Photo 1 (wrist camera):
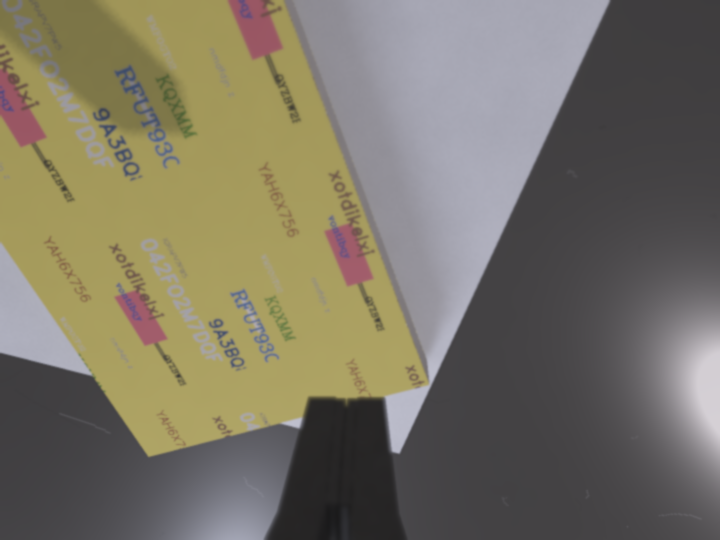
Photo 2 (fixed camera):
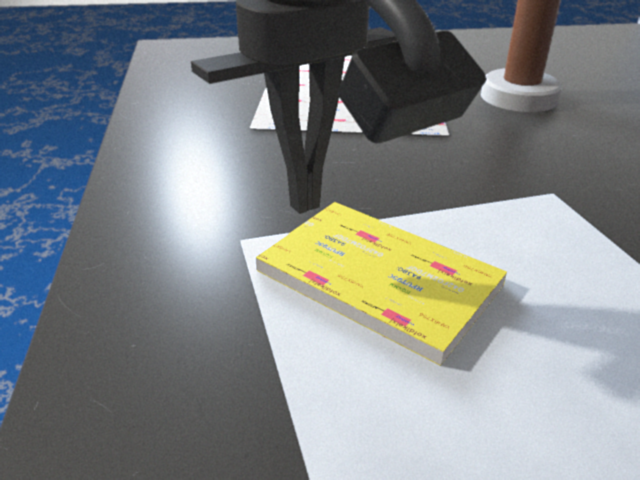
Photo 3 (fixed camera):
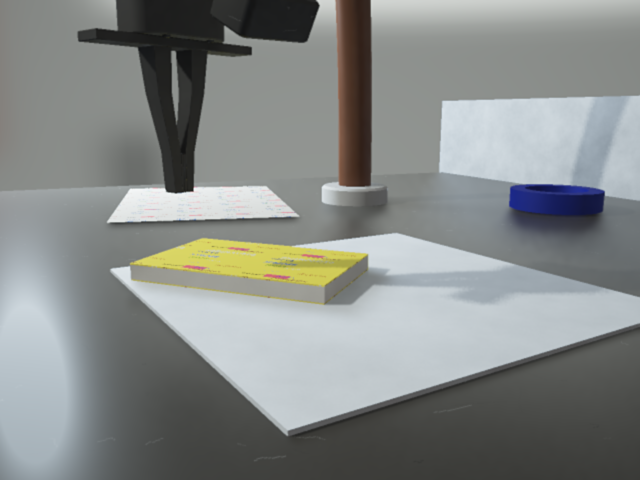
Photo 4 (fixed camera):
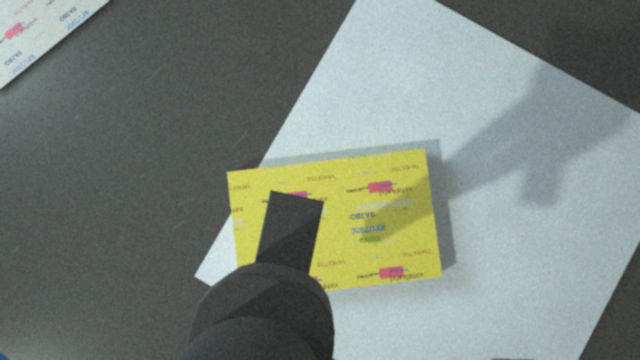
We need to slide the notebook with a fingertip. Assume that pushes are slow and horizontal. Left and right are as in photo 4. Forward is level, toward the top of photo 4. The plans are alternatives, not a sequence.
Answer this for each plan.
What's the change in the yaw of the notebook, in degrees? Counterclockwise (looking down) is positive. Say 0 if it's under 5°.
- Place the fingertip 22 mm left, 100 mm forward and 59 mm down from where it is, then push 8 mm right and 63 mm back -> 27
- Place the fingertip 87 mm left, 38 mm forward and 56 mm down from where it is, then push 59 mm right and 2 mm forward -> 0
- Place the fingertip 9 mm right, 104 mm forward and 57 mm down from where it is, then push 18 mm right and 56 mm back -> 0
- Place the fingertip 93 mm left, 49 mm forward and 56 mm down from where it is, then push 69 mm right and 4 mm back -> 0
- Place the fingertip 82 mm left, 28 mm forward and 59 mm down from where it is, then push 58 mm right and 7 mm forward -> 0
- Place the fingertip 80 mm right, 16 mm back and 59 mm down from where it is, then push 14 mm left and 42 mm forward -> 15
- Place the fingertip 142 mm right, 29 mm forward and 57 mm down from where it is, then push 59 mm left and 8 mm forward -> 0
